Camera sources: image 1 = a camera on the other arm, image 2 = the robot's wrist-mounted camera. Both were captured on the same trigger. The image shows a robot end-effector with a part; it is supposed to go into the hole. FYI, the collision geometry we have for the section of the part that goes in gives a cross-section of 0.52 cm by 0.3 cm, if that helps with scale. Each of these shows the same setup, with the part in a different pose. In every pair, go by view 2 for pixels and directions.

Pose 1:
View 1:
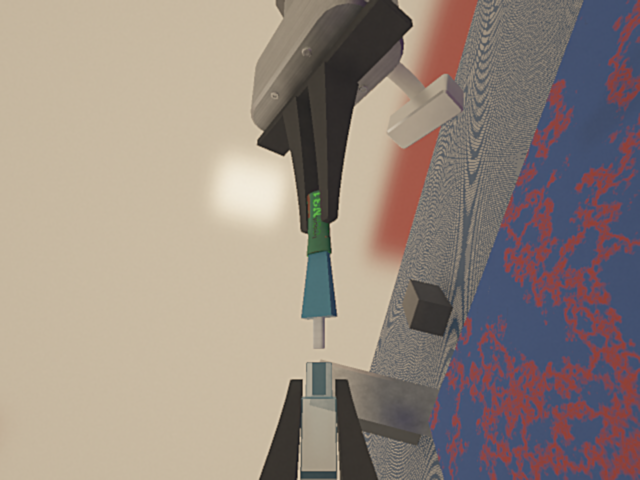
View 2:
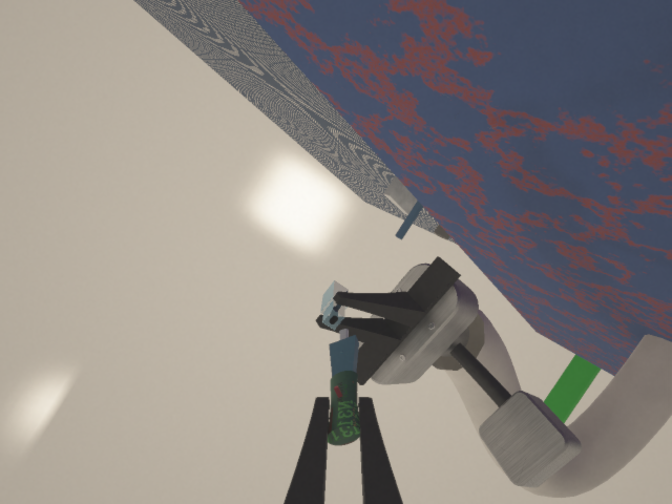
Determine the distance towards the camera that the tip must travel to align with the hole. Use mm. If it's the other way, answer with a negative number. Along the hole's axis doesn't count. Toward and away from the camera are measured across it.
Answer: 4.2

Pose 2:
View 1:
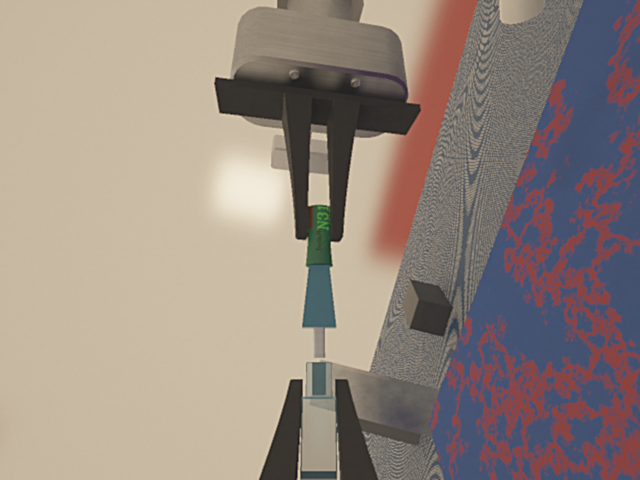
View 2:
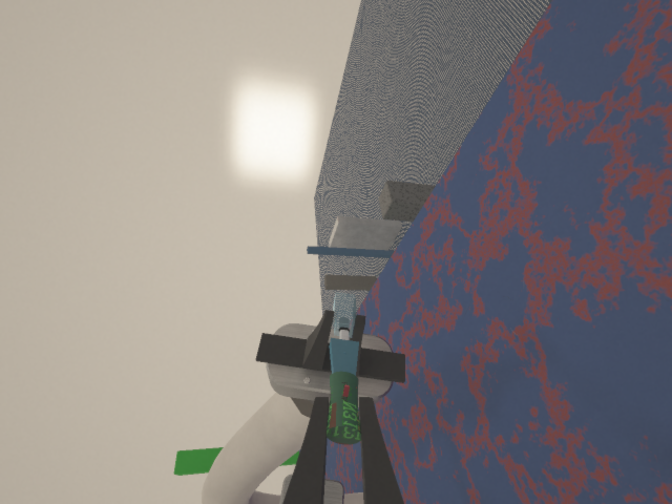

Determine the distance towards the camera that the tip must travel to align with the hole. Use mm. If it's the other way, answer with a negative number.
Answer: 0.1

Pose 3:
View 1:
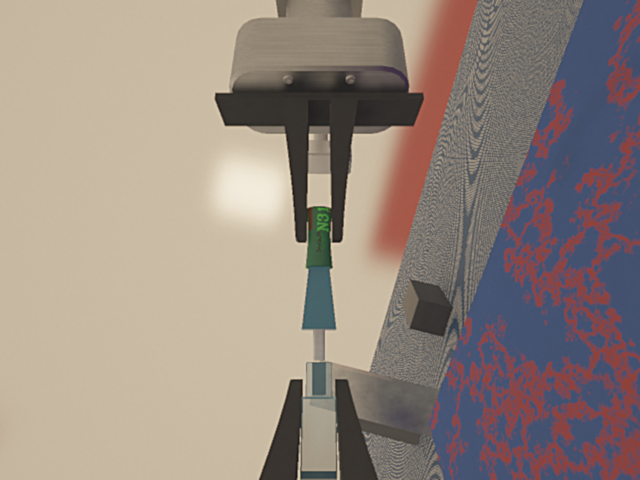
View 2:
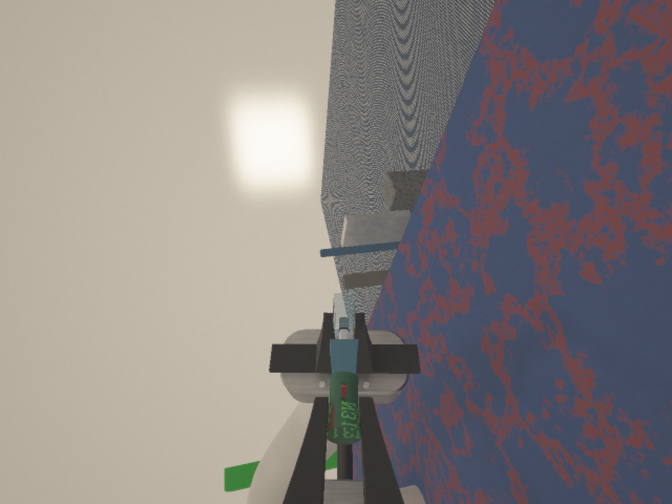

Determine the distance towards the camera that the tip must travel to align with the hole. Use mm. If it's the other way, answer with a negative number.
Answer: 0.0

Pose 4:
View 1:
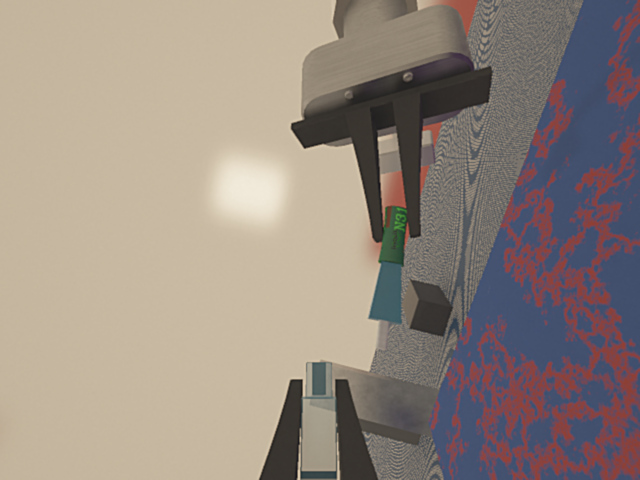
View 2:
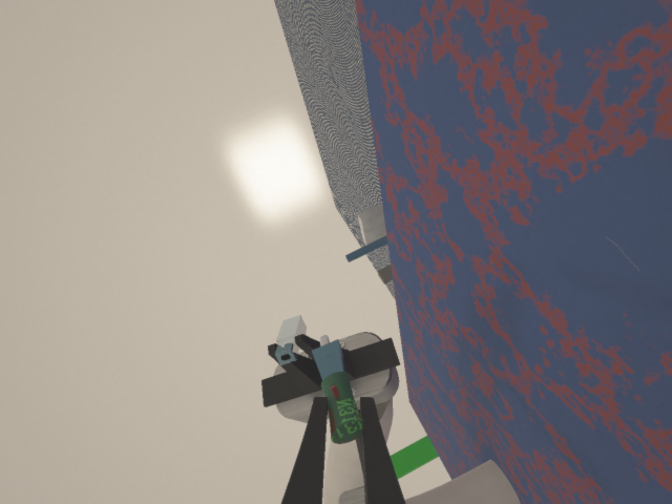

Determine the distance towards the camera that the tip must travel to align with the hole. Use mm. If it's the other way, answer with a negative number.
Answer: -21.9
